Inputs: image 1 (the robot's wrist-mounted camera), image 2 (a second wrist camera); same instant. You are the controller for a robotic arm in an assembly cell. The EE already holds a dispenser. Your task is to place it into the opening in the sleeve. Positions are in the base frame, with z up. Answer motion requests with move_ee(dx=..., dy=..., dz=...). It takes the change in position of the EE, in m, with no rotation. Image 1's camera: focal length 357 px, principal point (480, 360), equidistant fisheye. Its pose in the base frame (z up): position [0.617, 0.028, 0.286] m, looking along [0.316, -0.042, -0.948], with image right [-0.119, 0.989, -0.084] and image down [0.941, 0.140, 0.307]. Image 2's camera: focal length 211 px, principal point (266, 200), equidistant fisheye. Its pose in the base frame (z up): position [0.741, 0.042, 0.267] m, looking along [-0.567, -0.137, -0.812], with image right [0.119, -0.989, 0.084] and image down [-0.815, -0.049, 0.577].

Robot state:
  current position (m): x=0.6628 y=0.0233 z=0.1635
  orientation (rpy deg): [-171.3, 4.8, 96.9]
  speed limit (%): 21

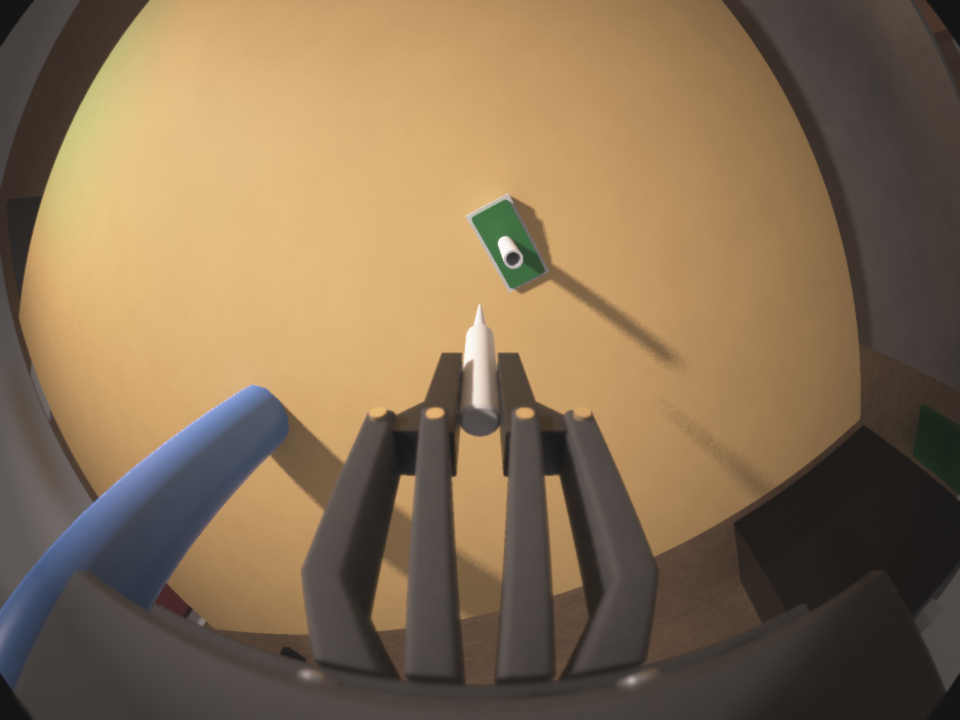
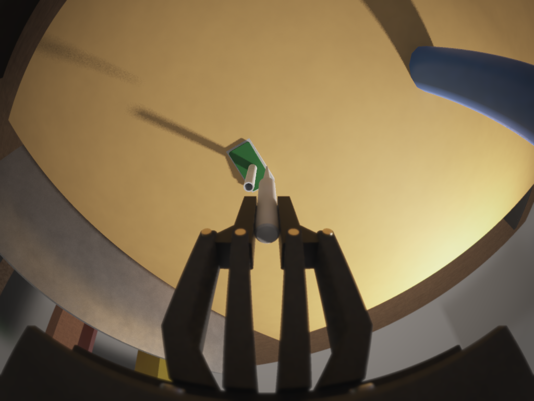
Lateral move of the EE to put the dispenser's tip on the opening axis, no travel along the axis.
move_ee(dx=-0.0276, dy=0.0166, dz=0.0022)

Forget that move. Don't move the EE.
move_ee(dx=0.0000, dy=0.0000, dz=0.0000)
